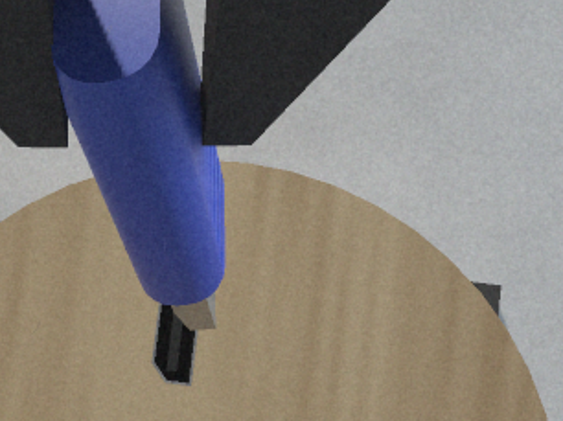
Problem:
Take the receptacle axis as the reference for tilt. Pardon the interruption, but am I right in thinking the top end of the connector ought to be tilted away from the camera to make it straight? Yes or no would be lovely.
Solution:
No

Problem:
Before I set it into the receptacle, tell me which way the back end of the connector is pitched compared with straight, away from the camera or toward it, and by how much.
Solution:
Away from the camera by 5°

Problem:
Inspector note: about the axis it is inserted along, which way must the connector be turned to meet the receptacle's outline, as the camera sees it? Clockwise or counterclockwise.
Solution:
clockwise

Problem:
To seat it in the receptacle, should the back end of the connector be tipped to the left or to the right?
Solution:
right

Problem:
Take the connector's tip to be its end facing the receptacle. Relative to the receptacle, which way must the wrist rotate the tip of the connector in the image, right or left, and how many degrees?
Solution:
Left, 14 degrees

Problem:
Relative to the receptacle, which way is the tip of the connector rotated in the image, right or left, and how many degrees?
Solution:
Right, 14 degrees
